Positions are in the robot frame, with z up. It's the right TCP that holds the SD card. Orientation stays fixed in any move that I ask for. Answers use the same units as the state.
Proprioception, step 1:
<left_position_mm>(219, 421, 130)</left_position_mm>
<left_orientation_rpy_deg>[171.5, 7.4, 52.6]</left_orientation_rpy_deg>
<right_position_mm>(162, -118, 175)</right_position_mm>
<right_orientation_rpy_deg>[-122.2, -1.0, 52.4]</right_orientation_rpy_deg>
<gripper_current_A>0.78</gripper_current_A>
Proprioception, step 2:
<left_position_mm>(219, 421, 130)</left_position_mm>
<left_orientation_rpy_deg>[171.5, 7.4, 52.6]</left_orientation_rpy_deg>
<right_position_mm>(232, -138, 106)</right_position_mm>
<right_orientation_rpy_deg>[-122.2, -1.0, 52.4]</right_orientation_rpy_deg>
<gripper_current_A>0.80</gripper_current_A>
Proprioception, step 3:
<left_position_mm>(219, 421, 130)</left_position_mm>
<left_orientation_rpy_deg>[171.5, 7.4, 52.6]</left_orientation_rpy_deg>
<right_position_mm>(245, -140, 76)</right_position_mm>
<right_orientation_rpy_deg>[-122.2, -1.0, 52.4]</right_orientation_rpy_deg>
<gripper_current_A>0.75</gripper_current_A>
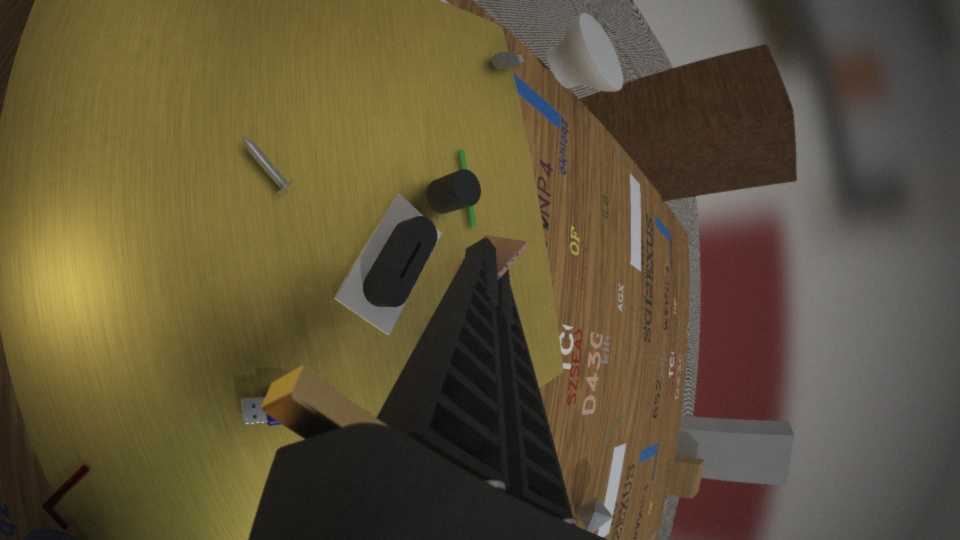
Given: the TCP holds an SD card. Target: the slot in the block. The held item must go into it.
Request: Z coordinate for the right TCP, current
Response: 76

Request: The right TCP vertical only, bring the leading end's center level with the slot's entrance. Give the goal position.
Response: (245, -140, 33)

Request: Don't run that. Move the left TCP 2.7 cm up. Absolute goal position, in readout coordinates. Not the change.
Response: (219, 421, 157)

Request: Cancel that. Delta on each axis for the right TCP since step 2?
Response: (13, -2, -30)
